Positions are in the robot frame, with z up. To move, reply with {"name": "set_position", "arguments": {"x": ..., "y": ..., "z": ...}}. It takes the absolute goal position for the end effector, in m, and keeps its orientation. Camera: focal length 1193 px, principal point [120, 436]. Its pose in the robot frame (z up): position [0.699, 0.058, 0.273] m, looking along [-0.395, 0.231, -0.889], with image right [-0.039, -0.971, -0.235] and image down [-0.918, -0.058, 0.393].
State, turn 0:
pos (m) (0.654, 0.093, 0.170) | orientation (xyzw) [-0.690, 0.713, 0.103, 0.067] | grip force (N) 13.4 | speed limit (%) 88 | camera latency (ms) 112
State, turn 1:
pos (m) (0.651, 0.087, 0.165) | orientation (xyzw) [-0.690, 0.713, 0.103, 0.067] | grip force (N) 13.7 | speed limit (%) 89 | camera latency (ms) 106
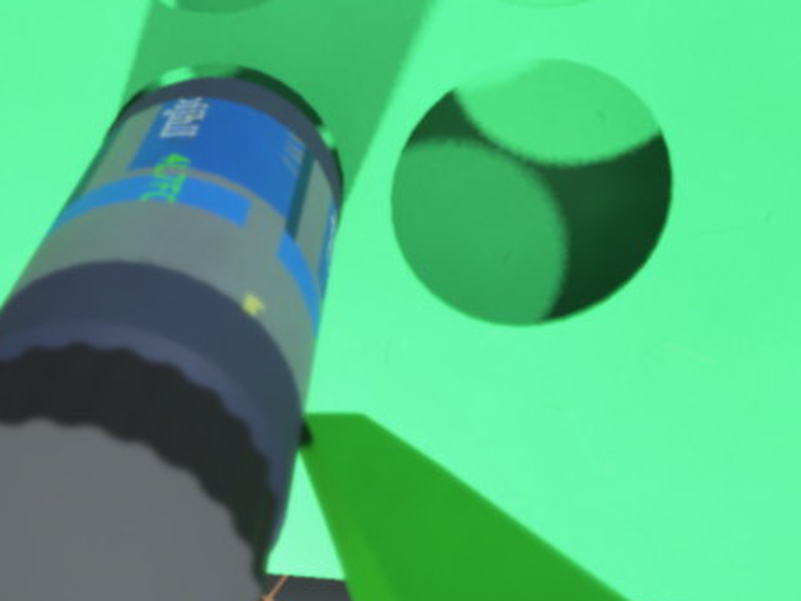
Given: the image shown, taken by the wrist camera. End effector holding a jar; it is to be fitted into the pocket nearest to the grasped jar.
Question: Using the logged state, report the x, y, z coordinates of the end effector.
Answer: (0.651, 0.087, 0.165)

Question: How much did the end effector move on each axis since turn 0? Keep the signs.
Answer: (-0.003, -0.006, -0.005)

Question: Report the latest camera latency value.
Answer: 106 ms

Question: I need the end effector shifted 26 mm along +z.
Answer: {"name": "set_position", "arguments": {"x": 0.651, "y": 0.087, "z": 0.191}}
